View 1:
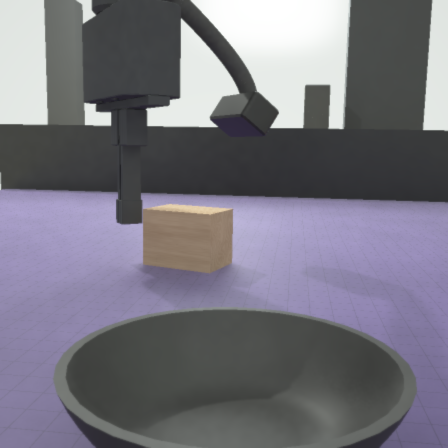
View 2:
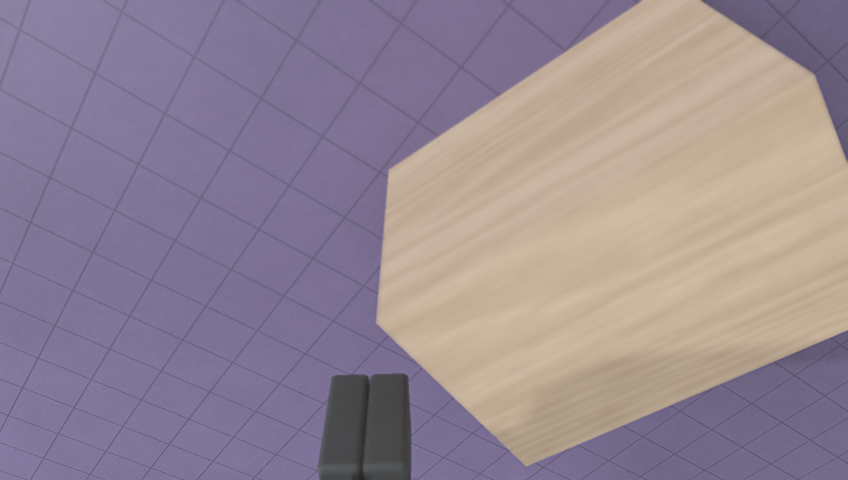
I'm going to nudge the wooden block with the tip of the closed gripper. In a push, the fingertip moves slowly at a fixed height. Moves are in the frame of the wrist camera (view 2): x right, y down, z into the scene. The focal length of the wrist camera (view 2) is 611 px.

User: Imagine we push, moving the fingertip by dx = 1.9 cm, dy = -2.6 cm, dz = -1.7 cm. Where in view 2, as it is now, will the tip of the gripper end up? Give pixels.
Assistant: (498, 257)

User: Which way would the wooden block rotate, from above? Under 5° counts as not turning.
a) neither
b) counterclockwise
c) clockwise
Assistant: c
